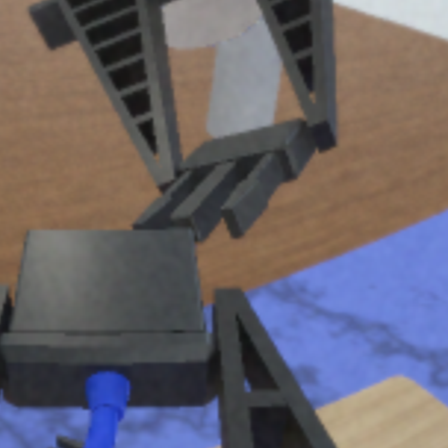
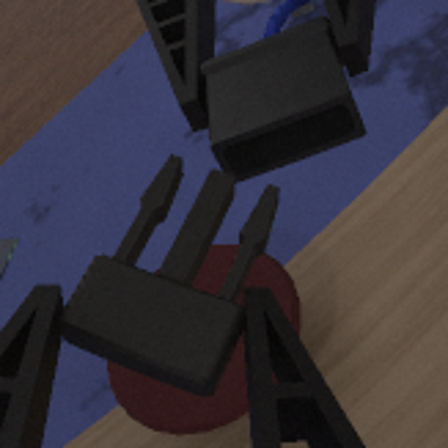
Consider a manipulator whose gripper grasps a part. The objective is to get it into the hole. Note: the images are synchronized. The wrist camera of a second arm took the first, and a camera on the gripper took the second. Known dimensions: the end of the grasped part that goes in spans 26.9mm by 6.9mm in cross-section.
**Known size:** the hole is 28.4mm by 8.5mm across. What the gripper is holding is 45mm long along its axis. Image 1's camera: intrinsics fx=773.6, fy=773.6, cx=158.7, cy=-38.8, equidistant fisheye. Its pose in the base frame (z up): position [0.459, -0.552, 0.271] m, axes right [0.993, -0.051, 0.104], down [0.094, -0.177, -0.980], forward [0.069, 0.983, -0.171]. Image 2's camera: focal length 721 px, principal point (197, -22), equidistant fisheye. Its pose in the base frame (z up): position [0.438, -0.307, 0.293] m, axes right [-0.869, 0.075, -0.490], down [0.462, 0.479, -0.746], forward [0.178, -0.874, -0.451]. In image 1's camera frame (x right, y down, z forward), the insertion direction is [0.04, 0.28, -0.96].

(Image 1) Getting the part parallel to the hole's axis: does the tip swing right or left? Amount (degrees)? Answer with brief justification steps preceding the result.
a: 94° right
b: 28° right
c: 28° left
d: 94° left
Tip at (185, 231)
30 mm back along its center line: (237, 170)
If it were straight, that would be at (176, 156)
The difference has a component of 60.0 px right
At about 4.24 px/mm, that's 60.0 / 4.24 = 14.2 mm
Its tail end leans asin(14.2 / 30) = 28° that way, so its tip points left
Answer: b
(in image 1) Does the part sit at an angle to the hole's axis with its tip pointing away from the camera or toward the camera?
Toward
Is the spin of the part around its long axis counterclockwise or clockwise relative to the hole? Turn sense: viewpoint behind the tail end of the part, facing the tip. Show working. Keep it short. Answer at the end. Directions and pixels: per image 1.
Across its tip, its midline runs from (179, 216) to (191, 245)
Matched to the hole, that would run from (185, 216) to (184, 245)
So it's rolled about 25° clockwise
Answer: Clockwise
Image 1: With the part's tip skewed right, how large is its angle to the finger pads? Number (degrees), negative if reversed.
-23
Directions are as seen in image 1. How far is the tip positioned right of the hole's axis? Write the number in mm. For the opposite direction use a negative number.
+15.1
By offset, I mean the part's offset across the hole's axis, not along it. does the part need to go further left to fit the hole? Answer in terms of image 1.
yes
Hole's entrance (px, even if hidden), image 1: (110, 254)
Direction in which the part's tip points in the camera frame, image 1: [-0.44, 0.18, -0.88]
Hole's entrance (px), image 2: (289, 140)
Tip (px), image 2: (224, 180)
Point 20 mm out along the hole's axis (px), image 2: (302, 201)
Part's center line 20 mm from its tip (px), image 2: (186, 256)
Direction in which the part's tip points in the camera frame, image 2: [0.39, -0.58, 0.71]
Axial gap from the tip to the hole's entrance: 6.4 mm
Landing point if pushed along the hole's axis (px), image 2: (222, 161)
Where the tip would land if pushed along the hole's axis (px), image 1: (187, 250)
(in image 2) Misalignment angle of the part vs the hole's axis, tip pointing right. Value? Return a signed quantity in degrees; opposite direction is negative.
+26
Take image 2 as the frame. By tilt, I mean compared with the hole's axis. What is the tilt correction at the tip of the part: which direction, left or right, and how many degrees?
Left, 26°
